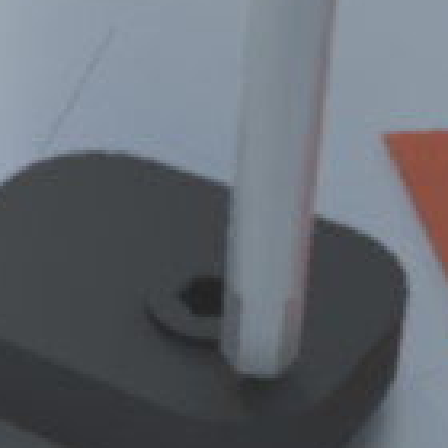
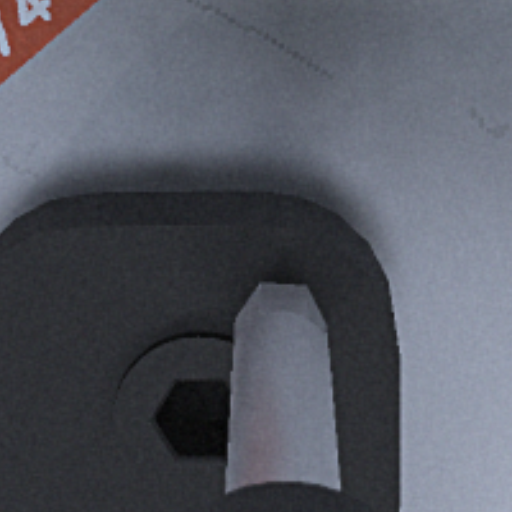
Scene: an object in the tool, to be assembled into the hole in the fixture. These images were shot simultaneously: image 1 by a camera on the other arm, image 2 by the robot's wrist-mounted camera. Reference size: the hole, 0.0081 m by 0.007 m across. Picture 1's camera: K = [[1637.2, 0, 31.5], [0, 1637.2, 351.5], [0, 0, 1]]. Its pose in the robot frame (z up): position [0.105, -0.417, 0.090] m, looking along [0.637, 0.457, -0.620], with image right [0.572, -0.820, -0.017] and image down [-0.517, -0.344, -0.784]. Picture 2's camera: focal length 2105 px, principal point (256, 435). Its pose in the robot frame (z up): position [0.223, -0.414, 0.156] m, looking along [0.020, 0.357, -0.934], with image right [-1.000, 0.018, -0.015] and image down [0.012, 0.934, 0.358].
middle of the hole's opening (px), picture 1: (215, 295)
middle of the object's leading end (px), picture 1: (258, 357)
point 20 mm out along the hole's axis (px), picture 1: (226, 134)
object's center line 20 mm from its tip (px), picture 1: (273, 193)
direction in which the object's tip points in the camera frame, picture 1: [0.01, 0.78, 0.63]
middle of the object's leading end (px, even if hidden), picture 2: (280, 320)
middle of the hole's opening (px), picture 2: (200, 420)
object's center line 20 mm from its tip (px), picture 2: (281, 398)
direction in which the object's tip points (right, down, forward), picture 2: [0.01, -0.35, 0.94]
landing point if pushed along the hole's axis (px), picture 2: (280, 319)
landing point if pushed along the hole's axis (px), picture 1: (258, 358)

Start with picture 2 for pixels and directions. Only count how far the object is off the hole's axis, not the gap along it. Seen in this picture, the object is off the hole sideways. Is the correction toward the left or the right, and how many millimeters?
Toward the left, 6 mm

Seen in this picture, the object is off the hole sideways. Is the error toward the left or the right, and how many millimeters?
Toward the right, 6 mm

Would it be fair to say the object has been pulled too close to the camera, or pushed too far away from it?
pulled

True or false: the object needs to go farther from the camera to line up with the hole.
True

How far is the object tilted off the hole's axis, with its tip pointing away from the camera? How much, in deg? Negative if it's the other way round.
1

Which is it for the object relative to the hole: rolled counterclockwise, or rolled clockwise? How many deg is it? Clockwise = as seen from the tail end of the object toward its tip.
clockwise, 5°

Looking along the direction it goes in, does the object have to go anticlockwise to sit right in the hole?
Yes
